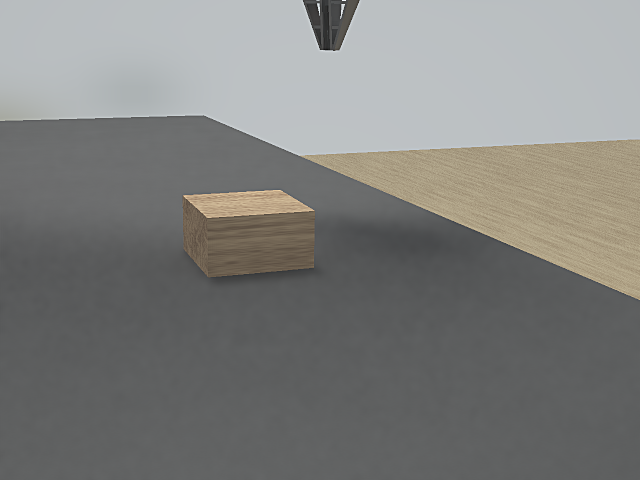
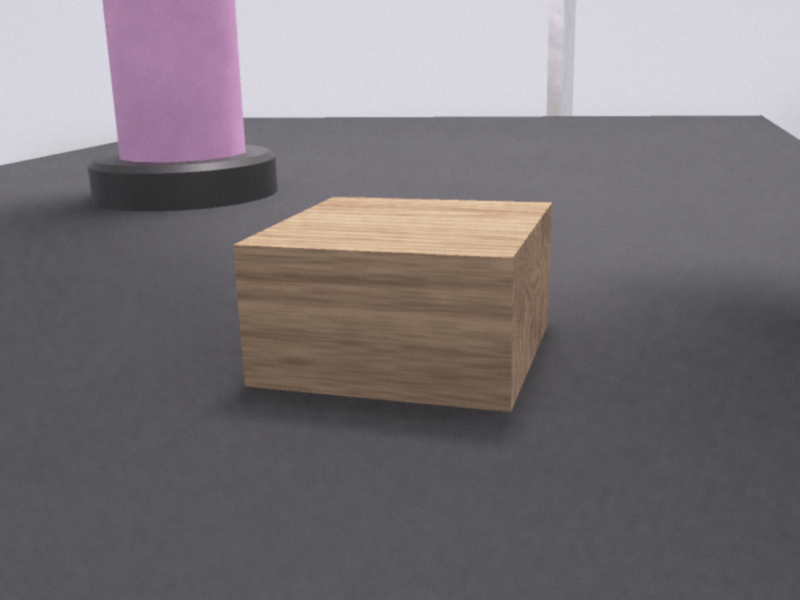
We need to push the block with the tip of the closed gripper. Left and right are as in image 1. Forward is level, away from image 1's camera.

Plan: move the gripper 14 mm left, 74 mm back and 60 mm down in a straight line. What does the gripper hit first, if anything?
Nothing
